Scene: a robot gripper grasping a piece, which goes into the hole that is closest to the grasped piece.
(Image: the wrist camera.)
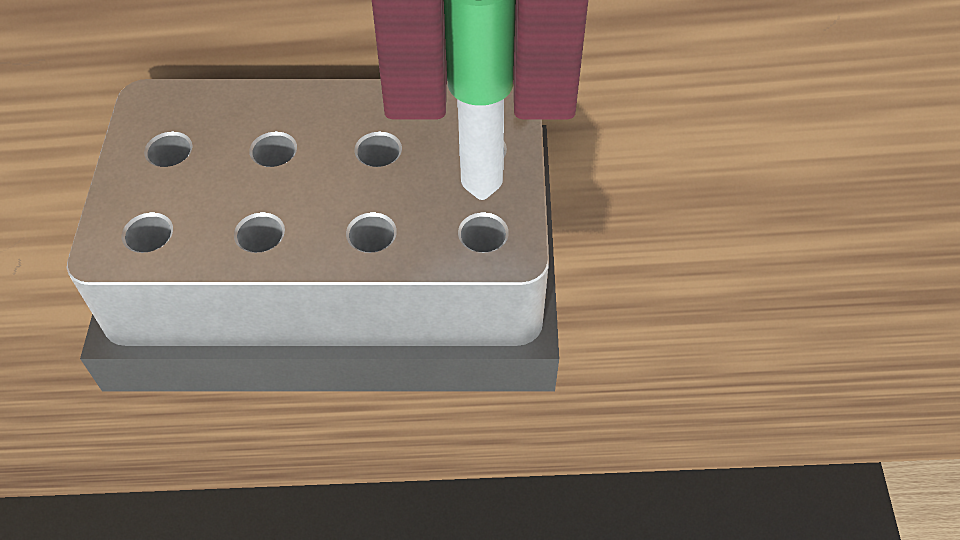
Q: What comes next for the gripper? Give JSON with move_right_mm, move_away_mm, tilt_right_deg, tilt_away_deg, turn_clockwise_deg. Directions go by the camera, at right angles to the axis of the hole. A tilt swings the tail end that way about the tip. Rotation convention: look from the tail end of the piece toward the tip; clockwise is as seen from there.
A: {"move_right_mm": 0.2, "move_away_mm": 0.3, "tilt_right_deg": 1, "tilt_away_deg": 0, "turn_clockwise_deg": 0}
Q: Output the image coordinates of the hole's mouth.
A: (483, 232)
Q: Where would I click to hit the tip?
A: (482, 194)
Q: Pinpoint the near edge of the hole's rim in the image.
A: (483, 250)
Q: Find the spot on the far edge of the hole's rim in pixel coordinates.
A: (483, 214)
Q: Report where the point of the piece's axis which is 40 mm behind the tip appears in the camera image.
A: (479, 9)
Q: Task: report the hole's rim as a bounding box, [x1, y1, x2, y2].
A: [460, 214, 505, 250]
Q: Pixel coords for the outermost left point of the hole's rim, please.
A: (460, 232)
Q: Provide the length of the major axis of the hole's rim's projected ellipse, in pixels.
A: 45 px
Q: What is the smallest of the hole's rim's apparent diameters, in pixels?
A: 36 px
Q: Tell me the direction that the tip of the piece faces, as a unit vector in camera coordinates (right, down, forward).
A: [0.01, 0.58, 0.81]
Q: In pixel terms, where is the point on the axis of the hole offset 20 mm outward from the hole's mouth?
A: (483, 158)
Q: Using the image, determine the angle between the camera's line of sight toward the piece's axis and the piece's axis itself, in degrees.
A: 40°
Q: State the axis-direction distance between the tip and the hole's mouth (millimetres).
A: 11.1 mm
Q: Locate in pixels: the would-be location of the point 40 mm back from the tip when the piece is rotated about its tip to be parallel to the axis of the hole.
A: (482, 10)
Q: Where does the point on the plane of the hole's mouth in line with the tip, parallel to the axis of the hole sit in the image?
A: (482, 233)
